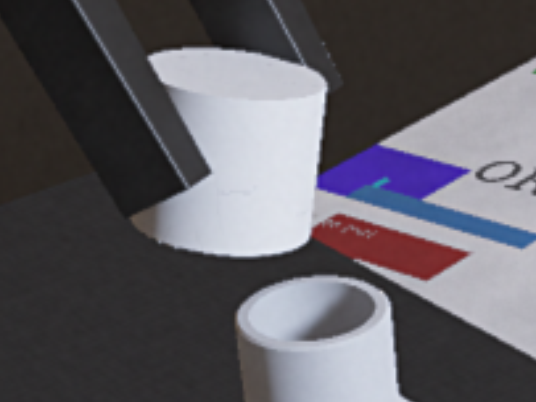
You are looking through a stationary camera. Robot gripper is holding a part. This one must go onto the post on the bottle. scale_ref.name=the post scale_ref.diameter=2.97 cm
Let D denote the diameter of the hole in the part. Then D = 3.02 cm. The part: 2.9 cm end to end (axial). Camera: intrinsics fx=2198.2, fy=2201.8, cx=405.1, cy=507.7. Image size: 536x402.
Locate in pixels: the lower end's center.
(220, 225)
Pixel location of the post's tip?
(312, 310)
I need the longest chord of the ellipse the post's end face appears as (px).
150 px
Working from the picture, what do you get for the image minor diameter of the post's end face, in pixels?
69 px
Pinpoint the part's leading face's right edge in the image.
(309, 233)
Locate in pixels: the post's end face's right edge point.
(386, 302)
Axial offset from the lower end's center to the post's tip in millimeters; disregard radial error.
15 mm
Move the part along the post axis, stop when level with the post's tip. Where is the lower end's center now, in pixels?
(229, 298)
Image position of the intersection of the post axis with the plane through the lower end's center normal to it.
(304, 237)
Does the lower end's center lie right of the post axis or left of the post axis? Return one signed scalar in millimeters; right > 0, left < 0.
-15
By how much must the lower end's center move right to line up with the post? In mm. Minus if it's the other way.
15
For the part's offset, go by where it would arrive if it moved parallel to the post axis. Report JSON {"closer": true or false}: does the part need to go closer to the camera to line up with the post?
{"closer": true}
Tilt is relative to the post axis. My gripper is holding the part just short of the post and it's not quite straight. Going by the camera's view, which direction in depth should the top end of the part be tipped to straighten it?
Toward the camera
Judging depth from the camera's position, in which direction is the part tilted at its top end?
Away from the camera's position
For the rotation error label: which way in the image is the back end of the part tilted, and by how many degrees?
Right, 12°
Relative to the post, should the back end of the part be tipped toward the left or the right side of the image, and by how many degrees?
Toward the left side, 12 degrees
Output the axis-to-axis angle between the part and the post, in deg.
13°
